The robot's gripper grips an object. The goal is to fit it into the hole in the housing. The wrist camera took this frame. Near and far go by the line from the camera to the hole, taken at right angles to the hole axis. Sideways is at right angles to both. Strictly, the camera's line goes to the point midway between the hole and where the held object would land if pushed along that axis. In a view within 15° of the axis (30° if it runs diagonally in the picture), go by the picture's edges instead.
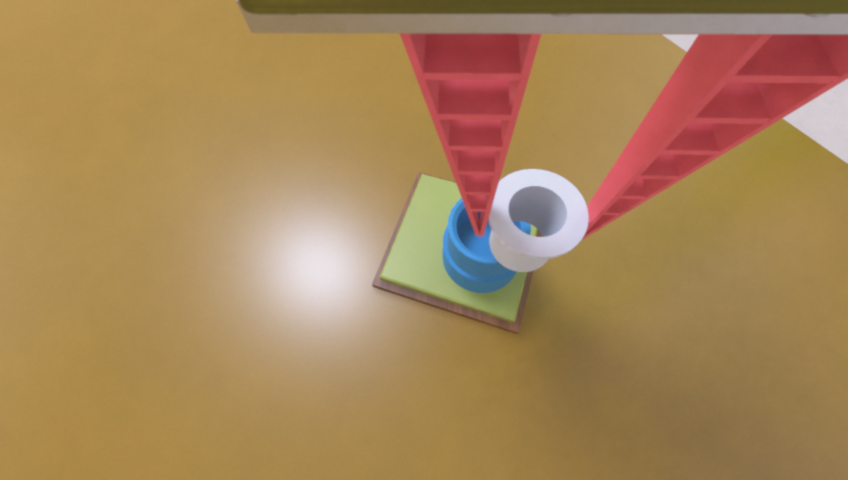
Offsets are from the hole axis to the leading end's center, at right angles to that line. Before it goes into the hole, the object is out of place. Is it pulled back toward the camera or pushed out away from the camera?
Pulled back
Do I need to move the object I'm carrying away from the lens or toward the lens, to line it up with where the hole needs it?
I need to move it away from the lens.
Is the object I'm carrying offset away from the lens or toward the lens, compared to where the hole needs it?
It's offset toward the lens.
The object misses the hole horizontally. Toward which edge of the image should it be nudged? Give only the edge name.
left
